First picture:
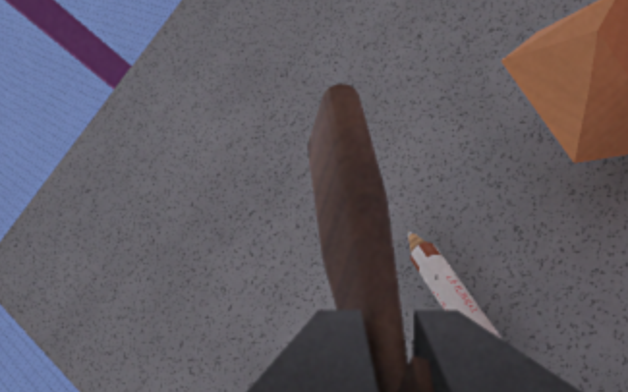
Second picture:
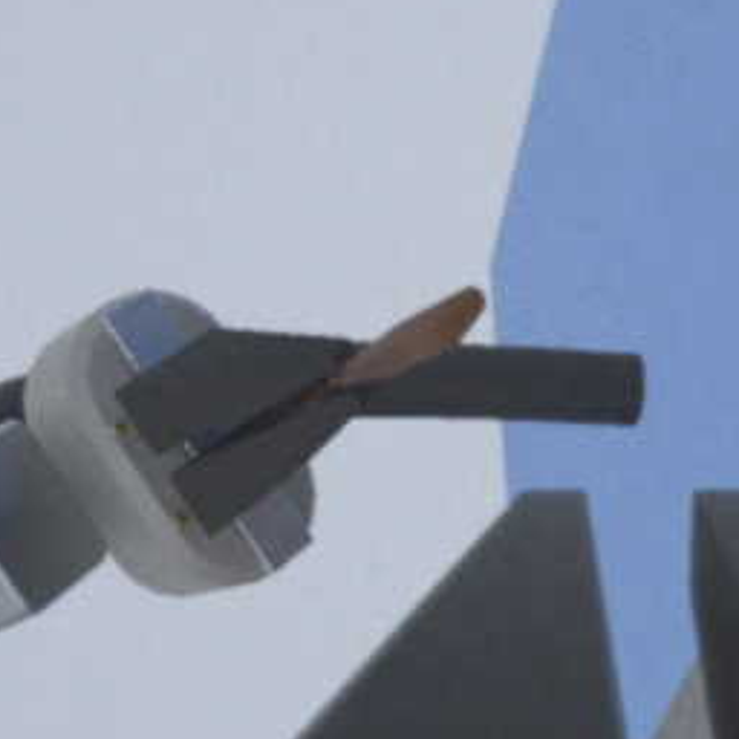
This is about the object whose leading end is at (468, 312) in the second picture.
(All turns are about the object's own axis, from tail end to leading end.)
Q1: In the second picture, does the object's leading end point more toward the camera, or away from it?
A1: Toward
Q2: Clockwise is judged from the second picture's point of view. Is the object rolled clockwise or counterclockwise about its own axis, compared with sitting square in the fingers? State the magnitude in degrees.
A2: 16.1 degrees counterclockwise
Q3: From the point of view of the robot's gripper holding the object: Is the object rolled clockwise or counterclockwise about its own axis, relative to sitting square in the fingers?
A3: Clockwise
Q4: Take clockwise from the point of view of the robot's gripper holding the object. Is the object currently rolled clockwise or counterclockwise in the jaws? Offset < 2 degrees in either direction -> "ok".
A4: Clockwise
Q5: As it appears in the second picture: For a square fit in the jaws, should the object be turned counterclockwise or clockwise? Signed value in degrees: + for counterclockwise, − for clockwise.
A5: -16.1
